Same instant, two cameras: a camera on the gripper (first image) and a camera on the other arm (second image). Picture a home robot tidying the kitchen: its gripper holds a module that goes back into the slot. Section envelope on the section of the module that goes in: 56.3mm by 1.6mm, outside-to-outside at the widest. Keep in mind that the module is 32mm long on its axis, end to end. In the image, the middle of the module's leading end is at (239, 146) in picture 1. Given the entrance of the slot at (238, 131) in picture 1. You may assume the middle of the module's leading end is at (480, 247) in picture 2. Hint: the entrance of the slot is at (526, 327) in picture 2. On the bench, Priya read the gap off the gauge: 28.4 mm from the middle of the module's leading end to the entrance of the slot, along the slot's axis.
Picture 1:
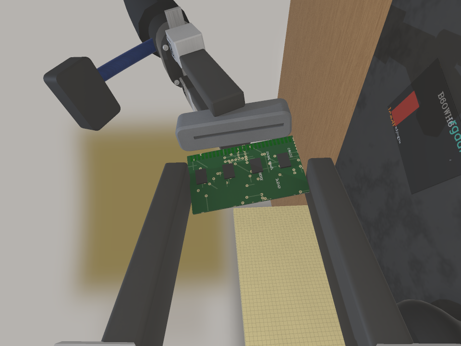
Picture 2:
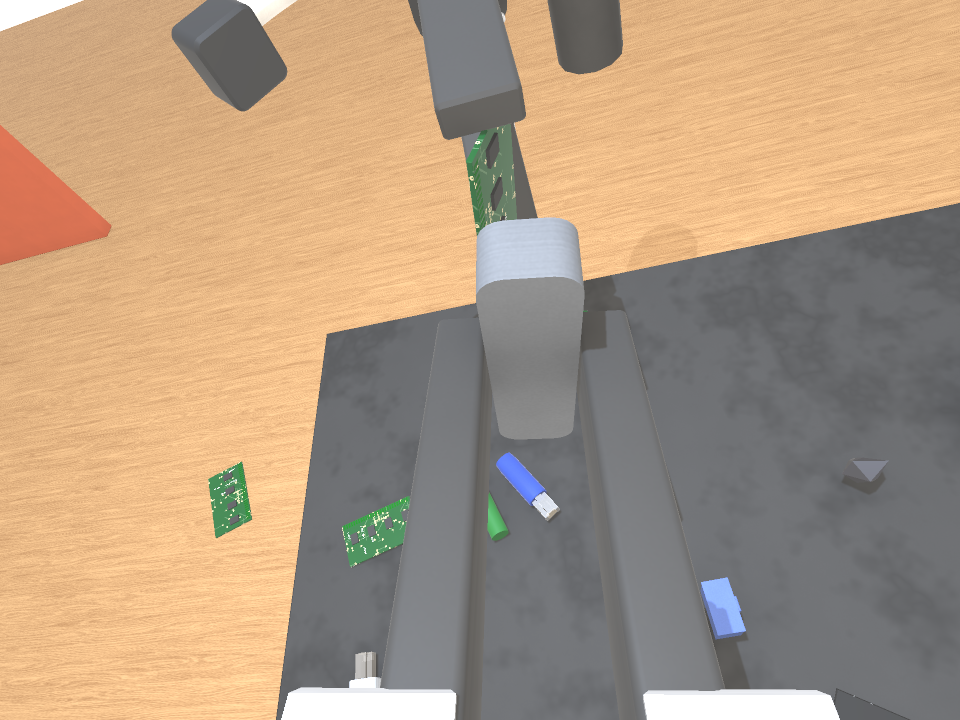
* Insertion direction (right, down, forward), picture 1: [-0.03, -0.71, 0.70]
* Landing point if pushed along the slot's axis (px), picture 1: (236, 115)
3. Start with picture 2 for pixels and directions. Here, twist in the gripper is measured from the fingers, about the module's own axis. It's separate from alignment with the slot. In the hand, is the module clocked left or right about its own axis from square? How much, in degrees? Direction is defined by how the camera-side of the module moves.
Right, 3°
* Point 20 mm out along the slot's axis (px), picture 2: (523, 266)
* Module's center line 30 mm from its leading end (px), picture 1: (250, 198)
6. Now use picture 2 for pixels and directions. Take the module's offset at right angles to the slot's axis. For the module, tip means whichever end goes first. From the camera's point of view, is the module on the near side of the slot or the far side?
The far side.
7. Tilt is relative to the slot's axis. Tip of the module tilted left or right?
Left
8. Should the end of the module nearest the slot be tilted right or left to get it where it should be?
right
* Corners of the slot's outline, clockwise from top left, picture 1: (193, 136), (283, 123), (283, 126), (194, 139)
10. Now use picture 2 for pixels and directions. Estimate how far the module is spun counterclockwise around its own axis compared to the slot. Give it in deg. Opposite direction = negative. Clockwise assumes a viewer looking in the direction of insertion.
-1
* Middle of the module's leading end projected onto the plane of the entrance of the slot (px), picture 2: (480, 332)
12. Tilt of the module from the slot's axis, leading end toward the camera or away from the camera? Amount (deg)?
Toward, 4°
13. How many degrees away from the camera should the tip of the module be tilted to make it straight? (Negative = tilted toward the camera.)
4°
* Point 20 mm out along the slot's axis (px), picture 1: (240, 152)
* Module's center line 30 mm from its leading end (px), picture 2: (509, 180)
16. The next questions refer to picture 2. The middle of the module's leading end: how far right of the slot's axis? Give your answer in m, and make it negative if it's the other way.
-0.0117
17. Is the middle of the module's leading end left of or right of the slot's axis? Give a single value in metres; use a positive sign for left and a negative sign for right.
0.0117
